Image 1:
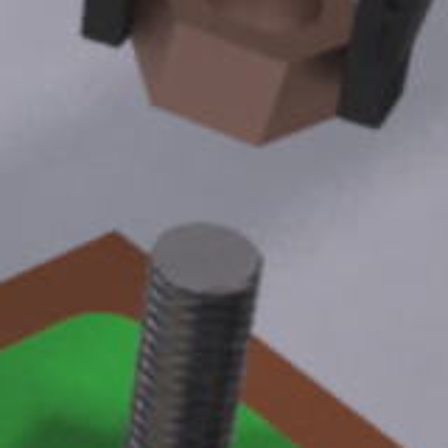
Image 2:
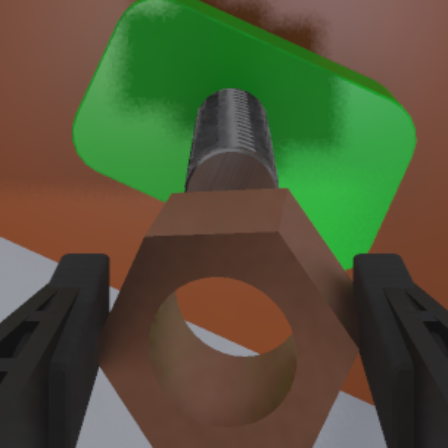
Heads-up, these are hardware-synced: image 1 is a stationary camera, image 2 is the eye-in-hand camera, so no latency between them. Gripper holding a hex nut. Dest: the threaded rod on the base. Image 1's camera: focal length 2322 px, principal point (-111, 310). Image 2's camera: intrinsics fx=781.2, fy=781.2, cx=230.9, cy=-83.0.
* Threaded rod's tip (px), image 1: (207, 254)
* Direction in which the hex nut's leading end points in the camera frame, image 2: [0.15, -0.01, 0.99]
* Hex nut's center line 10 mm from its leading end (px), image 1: (248, 27)
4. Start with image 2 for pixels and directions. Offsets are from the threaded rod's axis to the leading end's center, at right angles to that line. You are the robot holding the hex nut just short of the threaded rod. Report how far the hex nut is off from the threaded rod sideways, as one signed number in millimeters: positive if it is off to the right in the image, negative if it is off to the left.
+1.2 mm
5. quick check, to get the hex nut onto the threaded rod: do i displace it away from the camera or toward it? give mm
toward the camera, 2.1 mm
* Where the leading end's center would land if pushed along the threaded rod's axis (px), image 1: (205, 245)
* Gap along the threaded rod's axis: 35.2 mm
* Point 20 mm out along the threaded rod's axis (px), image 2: (231, 237)
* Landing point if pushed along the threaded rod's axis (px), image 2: (237, 206)
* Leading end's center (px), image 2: (239, 291)
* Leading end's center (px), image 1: (232, 76)
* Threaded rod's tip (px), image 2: (231, 196)
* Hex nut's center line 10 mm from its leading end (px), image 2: (229, 324)
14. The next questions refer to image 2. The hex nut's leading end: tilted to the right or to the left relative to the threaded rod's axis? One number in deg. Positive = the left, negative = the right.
-9
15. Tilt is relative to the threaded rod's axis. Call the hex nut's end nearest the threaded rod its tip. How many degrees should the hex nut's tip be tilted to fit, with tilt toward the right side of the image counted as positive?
-9°
